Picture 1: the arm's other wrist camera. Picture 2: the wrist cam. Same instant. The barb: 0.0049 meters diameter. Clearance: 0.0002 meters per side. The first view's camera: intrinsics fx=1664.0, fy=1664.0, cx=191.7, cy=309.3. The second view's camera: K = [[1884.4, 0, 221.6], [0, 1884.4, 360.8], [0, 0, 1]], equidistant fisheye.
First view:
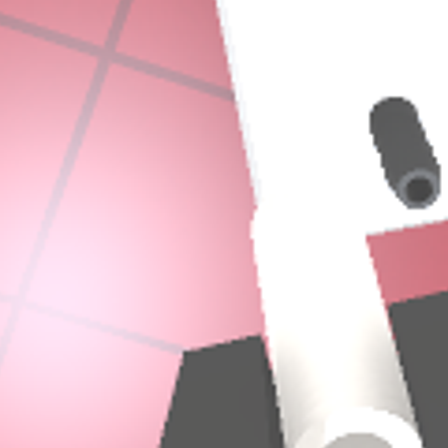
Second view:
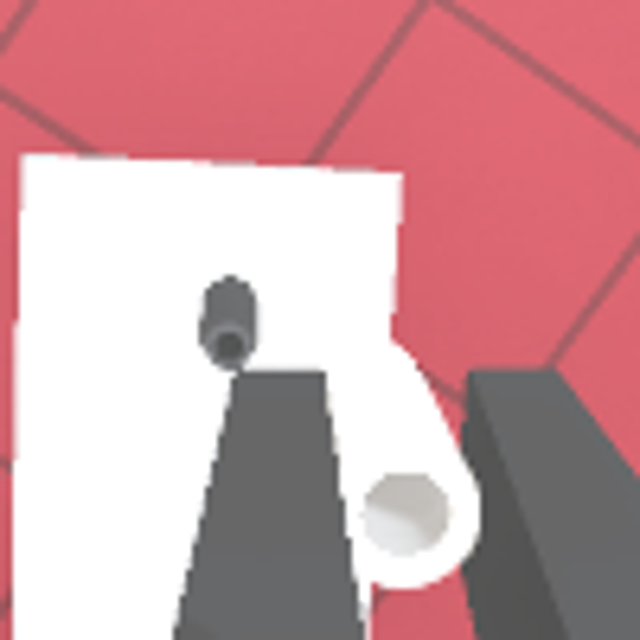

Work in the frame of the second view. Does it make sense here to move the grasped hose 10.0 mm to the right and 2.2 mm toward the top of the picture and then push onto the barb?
Not yet. That move goes the wrong way. Tilt the grasped hose's rear end 3 degrees toward the bottom of the picture, pivoting on its leading end. Shift the grasped hose 10.0 mm to the left and 2.2 mm toward the top of the picture. Then guide it straight on.
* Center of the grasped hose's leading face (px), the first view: [305, 225]
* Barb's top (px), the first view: [419, 190]
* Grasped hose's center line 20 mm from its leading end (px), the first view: [333, 358]
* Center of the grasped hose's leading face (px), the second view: [363, 394]
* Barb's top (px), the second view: [229, 347]
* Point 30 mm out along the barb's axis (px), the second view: [229, 461]
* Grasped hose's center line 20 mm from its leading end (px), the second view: [386, 460]
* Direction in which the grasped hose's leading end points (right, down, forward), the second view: [0.00, -0.19, 0.98]
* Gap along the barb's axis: 5.9 mm
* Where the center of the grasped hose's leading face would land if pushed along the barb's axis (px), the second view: [358, 375]
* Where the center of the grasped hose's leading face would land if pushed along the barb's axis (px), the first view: [298, 195]
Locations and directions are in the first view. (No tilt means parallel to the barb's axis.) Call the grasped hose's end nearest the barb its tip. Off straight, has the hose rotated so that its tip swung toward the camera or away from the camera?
Toward the camera
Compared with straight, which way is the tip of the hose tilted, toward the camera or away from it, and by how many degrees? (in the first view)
Toward the camera, 3°
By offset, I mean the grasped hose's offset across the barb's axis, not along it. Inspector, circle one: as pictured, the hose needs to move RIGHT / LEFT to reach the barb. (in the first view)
Right
